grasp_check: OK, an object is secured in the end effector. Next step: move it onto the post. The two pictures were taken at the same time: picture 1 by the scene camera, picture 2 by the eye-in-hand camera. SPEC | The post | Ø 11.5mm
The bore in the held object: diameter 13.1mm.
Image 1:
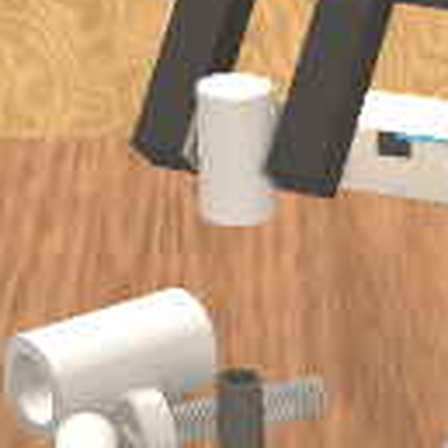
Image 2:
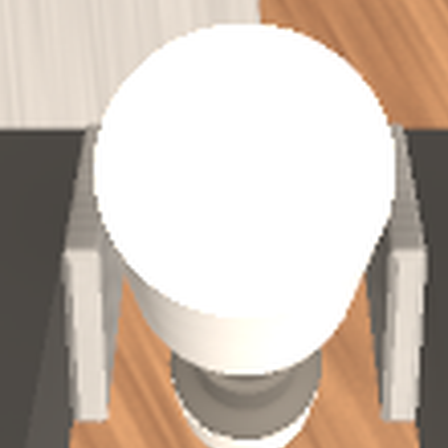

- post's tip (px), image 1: [239, 377]
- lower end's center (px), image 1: [237, 213]
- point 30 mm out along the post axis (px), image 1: [237, 264]
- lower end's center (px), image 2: [243, 262]
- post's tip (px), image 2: [246, 336]
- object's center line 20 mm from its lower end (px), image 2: [244, 208]
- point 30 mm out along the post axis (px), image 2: [246, 288]
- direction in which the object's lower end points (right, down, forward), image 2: [0.00, 0.18, 0.98]
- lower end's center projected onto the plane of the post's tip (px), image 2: [243, 337]
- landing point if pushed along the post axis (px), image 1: [240, 377]
